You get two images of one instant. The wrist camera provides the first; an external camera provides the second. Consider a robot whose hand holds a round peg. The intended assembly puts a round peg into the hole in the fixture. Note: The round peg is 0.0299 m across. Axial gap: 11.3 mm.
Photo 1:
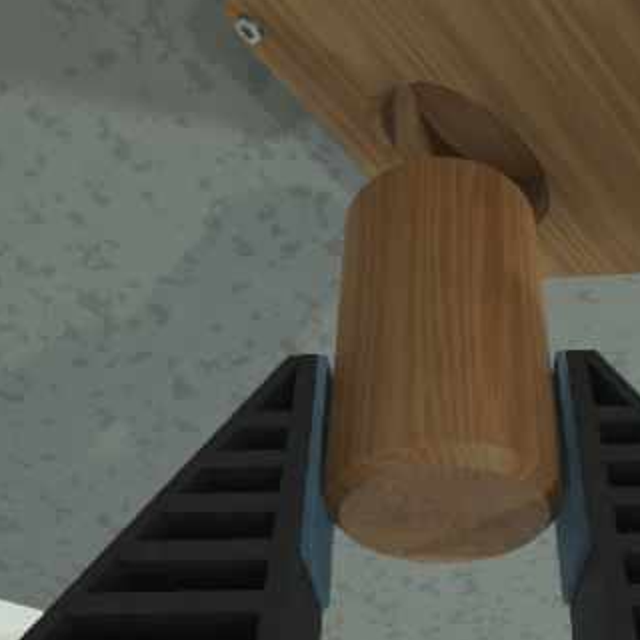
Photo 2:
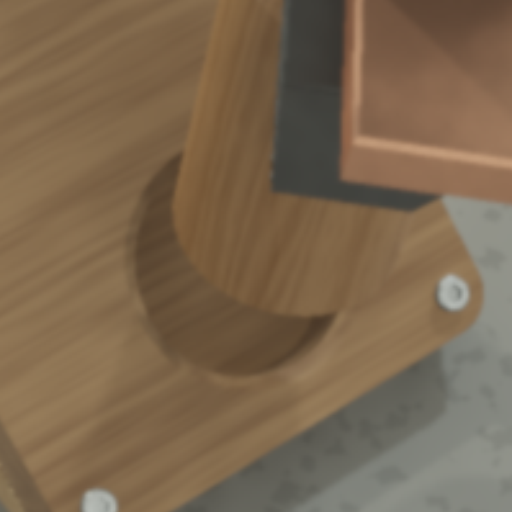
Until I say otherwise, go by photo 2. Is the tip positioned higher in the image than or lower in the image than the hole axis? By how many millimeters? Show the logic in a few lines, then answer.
Tip at (285, 231), hole at (247, 262)
Gap along the axis ≈ 11.3 mm
Pushed straight in, it lands at (254, 239)
Its miss has a component of 20.5 px up in the image
Scale that way ≈ 7.55 px/mm
Offset = 20.5 / 7.55 = 2.7 mm
=> higher, 2.7 mm
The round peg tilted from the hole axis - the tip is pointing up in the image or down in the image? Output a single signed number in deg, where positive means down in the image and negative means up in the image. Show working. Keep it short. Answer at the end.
Tip at (285, 231)
10 mm back along its center line: (299, 182)
If it were straight, that would be at (314, 223)
The difference has a component of 43.5 px up in the image
At about 8.0 px/mm, that's 43.5 / 8.0 = 5.4 mm
Its rear end leans asin(5.4 / 10) = 33° that way, so its tip points down in the image
=> +33
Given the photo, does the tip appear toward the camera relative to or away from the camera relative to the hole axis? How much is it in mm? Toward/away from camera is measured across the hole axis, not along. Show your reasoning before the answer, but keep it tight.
Photo 2: tip at (285, 231), hole at (247, 262)
Photo 1: tip at (439, 225), hole at (455, 163)
Let g be the gap along the axis, d the offset away from photo 2's camera, and s the offset downward in photo 2
s ≈ -2.7 mm
In photo 2 it looks 5.7 mm out along the axis: 0.36 g + 0.93 d + 0.01 s = 5.7
In photo 1 it looks 9.2 mm out along the axis: 0.86 g + 0.33 d + 0.4 s = 9.2
Solving: g = 11.3 mm, d = 1.8 mm
=> away, 1.8 mm
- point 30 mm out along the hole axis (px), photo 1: (362, 309)
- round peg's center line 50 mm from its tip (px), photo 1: (444, 505)
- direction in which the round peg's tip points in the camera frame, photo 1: [-0.01, -0.82, 0.57]
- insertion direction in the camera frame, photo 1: [0.48, -0.83, 0.29]
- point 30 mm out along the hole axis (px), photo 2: (333, 241)
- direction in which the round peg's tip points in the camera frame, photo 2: [-0.20, 0.56, 0.80]
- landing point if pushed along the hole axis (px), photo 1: (473, 172)
